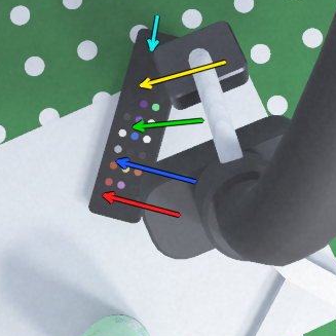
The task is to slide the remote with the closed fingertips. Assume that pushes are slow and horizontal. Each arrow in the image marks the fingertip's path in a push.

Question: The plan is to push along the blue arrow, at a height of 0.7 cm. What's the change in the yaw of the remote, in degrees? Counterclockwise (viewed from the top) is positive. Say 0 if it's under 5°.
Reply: -22
